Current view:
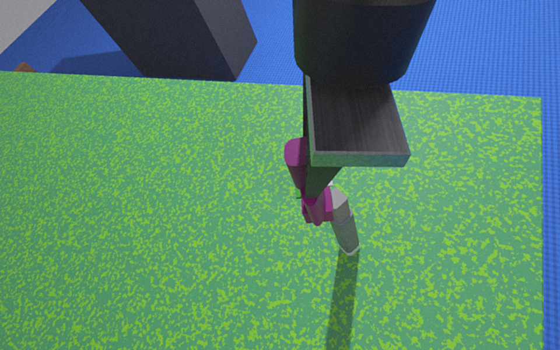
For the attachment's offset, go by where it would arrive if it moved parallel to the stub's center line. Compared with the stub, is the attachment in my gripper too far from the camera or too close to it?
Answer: It's too close to the camera.
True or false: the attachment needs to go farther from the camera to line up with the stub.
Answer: True
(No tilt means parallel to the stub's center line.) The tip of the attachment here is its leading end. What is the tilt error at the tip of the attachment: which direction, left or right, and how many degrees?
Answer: Left, 3°
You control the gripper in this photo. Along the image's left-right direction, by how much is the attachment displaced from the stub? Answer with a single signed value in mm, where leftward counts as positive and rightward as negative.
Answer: +15.2 mm
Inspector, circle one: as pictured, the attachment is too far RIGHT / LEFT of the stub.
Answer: Left
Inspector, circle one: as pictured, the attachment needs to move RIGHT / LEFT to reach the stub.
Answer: Right
